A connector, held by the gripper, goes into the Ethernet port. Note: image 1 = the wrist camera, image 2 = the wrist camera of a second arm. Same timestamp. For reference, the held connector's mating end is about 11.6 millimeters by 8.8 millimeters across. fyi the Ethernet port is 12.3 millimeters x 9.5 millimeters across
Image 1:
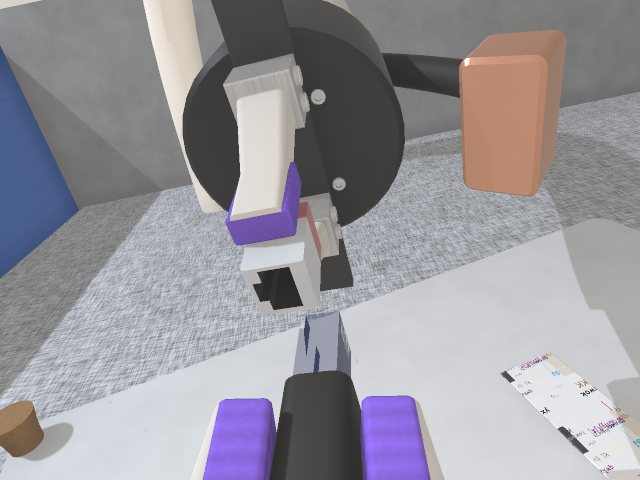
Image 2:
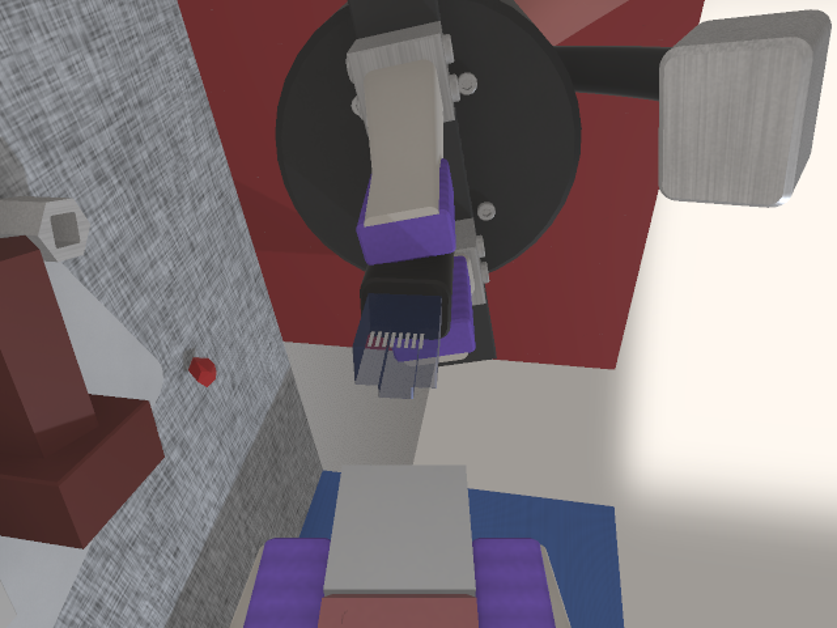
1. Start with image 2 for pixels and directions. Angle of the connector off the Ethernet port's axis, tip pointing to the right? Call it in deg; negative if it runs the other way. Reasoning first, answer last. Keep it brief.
Tip at (395, 369)
30 mm back along its center line: (413, 268)
If it were straight, that would be at (401, 263)
The difference has a component of 11.4 px to the right
At about 5.48 px/mm, that's 11.4 / 5.48 = 2.1 mm
Its back end leans asin(2.1 / 30) = 4° that way, so its tip points to the left
=> -4

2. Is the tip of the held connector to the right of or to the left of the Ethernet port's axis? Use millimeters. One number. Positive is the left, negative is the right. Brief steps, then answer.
Tip at (395, 369), Ethernet port at (405, 500)
Gap along the axis ≈ 13.4 mm
Pushed straight in, it lands at (390, 441)
Its miss has a component of 17.7 px to the left
Scale that way ≈ 8.09 px/mm
Offset = 17.7 / 8.09 = 2.2 mm
=> 2.2

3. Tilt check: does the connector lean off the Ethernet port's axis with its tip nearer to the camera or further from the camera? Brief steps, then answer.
Tip at (395, 369)
30 mm back along its center line: (413, 268)
If it were straight, that would be at (401, 263)
The difference has a component of 4.1 px further from the camera
At about 4.8 px/mm, that's 4.1 / 4.8 = 0.9 mm
Its back end leans asin(0.9 / 30) = 2° that way, so its tip points nearer to the camera
=> Nearer

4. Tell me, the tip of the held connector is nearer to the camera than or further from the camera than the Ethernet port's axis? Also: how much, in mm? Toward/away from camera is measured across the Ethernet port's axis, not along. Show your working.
Image 2: tip at (395, 369), Ethernet port at (405, 500)
Image 1: tip at (329, 333), Ethernet port at (280, 289)
Let g be the gap along the axis, d the offset away from image 2's camera, and s the offset to the right in image 2
s ≈ -2.2 mm
In image 2 it looks 17.2 mm out along the axis: 0.79 g - 0.61 d - 0.01 s = 17.2
In image 1 it looks 10.7 mm across the axis (right is positive): -0.9 d - 0.43 s = 10.7
Solving: g = 13.4 mm, d = -10.8 mm
=> Nearer, 10.8 mm
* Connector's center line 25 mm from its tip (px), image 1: (321, 454)
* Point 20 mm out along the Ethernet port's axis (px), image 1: (271, 363)
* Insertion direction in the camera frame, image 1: [0.01, -0.61, 0.79]
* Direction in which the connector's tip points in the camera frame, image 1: [0.06, -0.56, 0.83]
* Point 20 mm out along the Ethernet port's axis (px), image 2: (408, 395)
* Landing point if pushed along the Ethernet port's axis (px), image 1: (329, 286)
